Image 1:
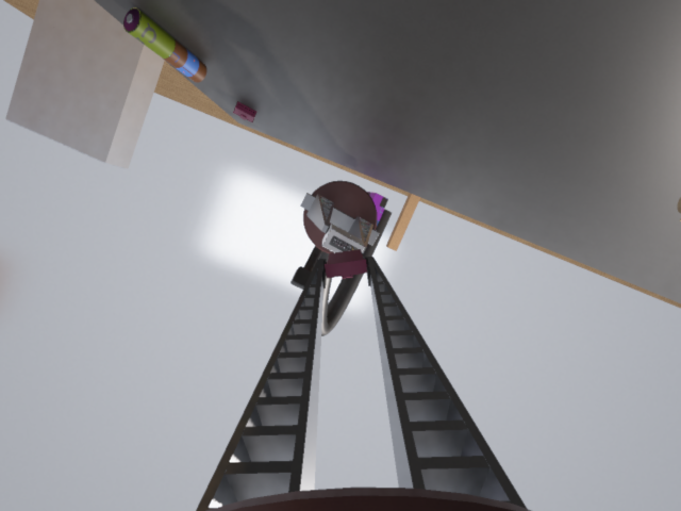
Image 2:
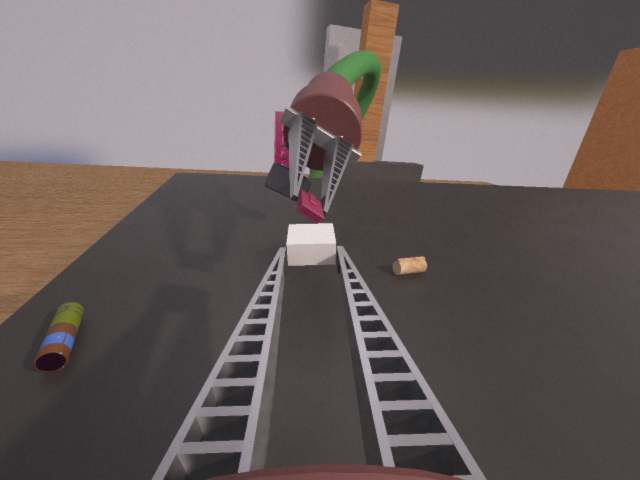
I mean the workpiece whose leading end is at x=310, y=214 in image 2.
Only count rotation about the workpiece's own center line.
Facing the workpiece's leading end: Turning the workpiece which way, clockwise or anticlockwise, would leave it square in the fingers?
anticlockwise

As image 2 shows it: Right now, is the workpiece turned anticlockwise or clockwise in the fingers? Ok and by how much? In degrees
5 degrees clockwise

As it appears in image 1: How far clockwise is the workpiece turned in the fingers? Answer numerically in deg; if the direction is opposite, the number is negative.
-5

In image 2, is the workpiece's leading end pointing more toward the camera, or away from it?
toward
